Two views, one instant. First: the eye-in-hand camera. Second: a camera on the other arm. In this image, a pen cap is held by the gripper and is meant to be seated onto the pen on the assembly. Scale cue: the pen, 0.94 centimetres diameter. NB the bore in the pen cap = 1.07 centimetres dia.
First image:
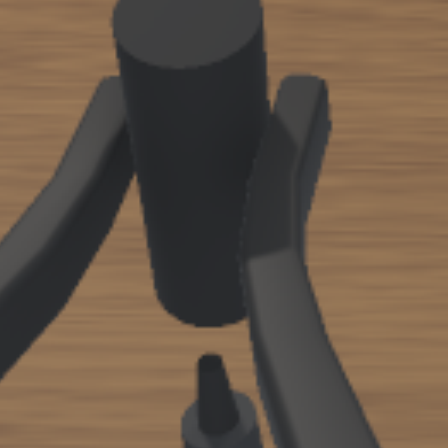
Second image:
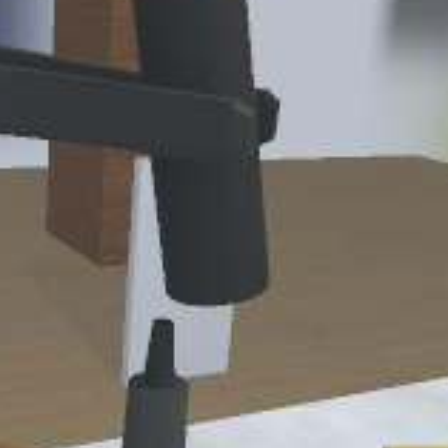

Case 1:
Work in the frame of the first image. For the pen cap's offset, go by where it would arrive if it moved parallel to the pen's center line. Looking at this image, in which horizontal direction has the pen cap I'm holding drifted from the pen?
To the right.
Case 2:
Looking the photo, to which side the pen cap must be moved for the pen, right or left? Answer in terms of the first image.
Left
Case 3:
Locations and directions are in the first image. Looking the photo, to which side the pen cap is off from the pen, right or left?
Right
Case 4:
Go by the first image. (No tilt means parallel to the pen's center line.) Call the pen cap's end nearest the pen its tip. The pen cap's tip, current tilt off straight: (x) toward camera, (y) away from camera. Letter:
y
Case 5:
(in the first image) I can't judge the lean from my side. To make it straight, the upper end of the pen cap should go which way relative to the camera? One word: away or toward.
away
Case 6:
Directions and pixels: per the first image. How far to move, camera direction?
6.8 mm toward the camera.
